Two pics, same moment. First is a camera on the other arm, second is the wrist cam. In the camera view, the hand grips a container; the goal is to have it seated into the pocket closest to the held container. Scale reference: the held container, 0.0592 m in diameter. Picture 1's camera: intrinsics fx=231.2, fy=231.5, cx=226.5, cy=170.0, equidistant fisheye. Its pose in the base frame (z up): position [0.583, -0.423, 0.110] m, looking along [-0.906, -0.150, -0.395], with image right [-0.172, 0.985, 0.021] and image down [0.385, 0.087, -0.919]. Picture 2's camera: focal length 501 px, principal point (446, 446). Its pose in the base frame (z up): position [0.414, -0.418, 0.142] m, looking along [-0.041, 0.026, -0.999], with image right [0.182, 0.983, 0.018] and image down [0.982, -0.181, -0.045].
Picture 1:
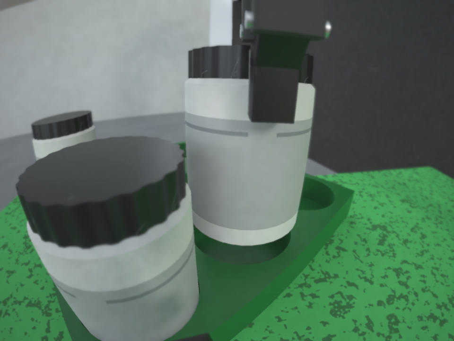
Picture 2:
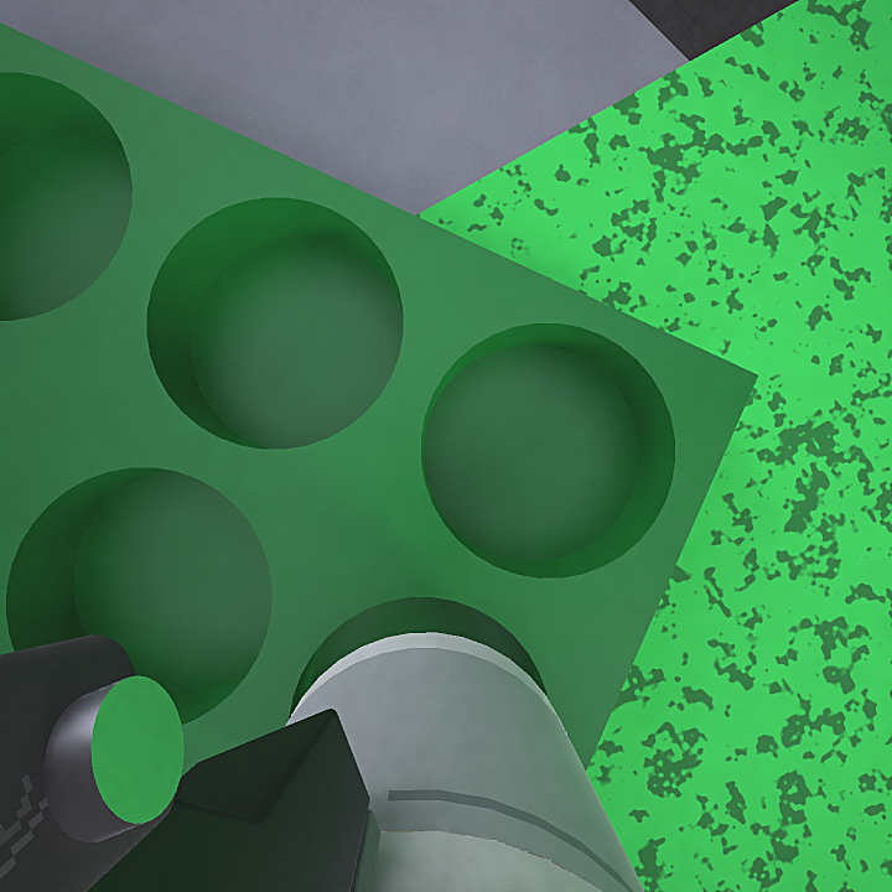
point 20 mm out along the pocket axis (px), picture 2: (417, 785)
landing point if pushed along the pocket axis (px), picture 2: (426, 742)
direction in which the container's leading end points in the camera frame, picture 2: [-0.02, 0.05, 1.00]
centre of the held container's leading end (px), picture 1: (243, 212)

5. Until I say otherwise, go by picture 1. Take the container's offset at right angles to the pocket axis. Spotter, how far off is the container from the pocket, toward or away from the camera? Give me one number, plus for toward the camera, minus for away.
+2.8 mm

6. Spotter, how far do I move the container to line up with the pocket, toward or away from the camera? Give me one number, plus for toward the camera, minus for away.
-2.8 mm

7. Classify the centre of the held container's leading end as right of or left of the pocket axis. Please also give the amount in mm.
right, 0.5 mm
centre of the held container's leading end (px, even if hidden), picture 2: (424, 778)
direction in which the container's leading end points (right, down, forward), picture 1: [-0.02, 0.92, 0.39]
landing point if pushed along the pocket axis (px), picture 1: (241, 231)
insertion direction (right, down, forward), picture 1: [-0.02, 0.92, 0.39]
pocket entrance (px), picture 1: (241, 228)
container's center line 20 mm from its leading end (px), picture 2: (421, 855)
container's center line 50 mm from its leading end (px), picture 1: (248, 123)
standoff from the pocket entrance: 13.5 mm
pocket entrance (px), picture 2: (420, 730)
